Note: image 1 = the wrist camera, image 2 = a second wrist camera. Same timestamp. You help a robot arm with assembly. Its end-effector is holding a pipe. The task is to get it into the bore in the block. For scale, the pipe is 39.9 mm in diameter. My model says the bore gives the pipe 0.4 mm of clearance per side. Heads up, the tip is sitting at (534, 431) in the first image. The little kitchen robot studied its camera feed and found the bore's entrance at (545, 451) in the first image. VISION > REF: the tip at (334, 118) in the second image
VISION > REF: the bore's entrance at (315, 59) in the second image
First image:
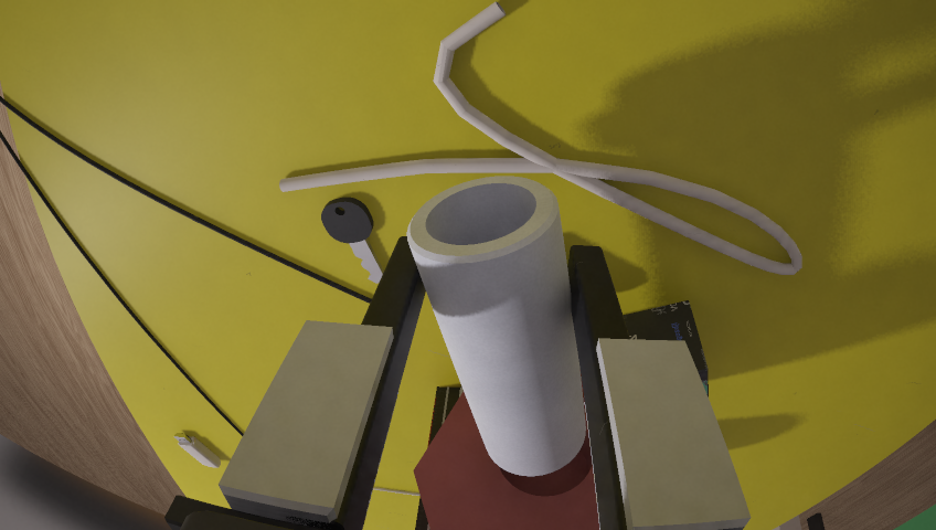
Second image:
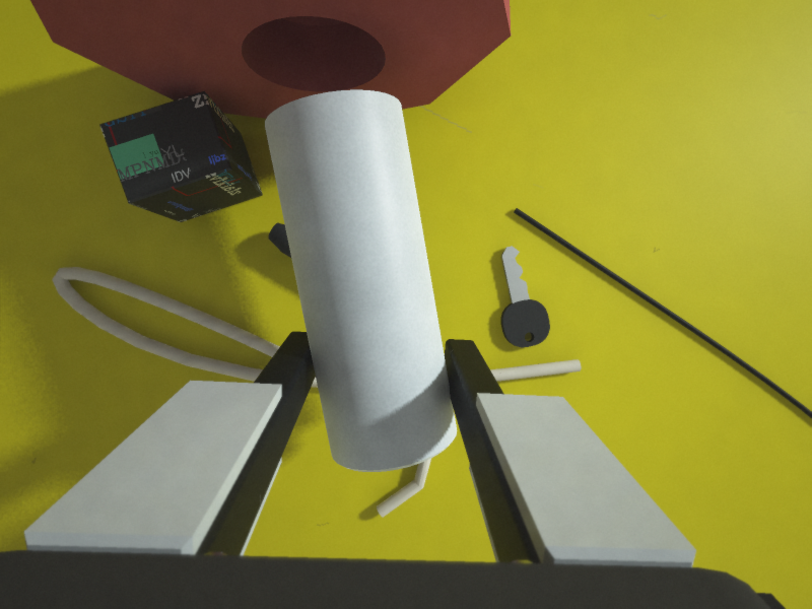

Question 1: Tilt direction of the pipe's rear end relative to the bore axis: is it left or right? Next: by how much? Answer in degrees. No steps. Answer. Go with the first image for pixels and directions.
left, 8 degrees
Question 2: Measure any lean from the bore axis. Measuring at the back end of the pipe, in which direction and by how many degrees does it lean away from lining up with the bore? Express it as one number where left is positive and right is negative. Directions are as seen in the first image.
+8°
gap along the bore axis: 16.9 mm
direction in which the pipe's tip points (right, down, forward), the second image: [-0.17, -0.98, -0.10]
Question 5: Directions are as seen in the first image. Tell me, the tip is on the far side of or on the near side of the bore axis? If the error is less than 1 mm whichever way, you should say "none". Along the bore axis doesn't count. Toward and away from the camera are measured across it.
none
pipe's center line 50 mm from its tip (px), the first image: (513, 345)
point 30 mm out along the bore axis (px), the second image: (320, 163)
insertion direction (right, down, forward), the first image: [0.10, 0.74, 0.66]
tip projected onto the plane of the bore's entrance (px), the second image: (331, 60)
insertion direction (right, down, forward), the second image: [-0.04, -1.00, -0.02]
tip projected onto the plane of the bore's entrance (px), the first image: (534, 451)
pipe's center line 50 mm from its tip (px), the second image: (365, 286)
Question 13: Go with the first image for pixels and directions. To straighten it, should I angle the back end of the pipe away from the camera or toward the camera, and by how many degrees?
Toward the camera, 4 degrees
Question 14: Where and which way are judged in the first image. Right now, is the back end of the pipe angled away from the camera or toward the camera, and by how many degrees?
Away from the camera, 4 degrees
